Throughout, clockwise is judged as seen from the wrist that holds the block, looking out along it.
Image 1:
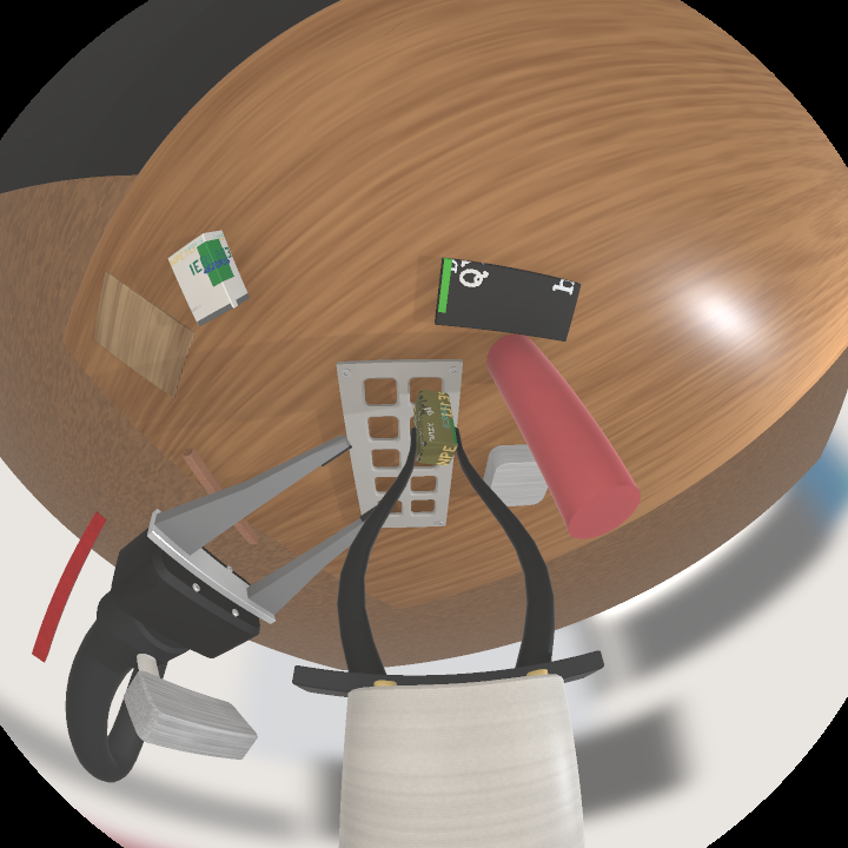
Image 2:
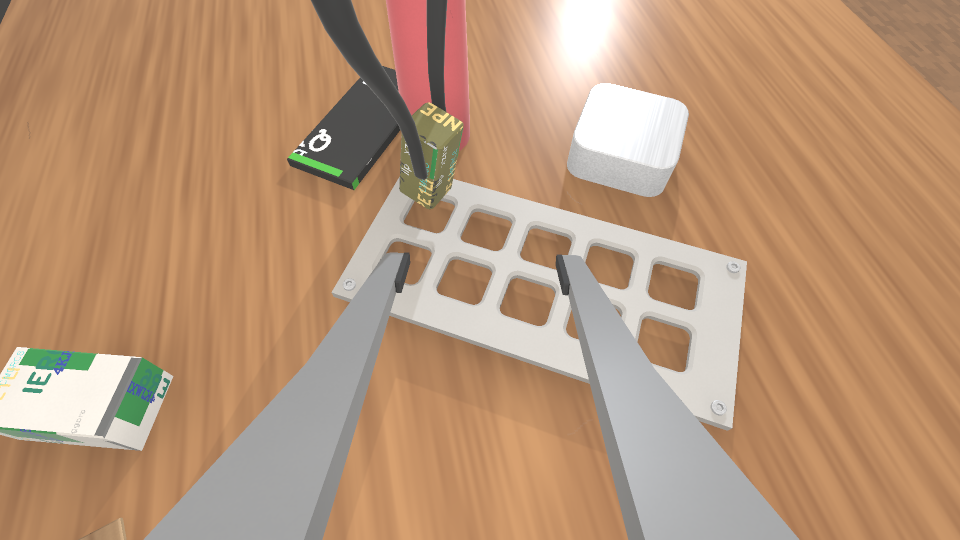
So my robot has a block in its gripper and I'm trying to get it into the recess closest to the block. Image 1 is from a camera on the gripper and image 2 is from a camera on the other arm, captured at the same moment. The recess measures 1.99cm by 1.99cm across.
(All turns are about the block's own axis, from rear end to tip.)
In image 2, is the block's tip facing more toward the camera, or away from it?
Away
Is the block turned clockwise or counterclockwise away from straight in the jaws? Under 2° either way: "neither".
Clockwise
